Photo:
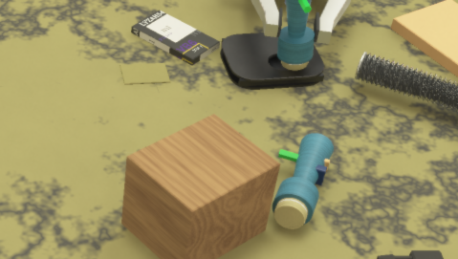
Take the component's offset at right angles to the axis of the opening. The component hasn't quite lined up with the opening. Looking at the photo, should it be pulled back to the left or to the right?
It should be pulled back to the left.

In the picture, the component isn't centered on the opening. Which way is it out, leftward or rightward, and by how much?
Rightward, 9 mm

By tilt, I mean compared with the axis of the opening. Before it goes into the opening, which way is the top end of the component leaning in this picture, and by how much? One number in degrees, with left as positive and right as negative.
7.4°
